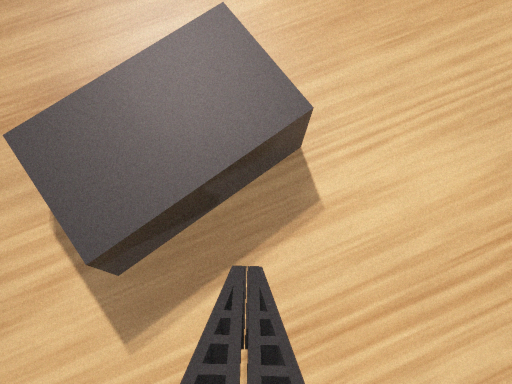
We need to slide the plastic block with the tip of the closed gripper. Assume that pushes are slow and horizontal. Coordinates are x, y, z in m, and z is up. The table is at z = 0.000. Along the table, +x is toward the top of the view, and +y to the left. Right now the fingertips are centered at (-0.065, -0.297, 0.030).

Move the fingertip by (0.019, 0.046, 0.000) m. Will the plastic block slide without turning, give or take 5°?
No.
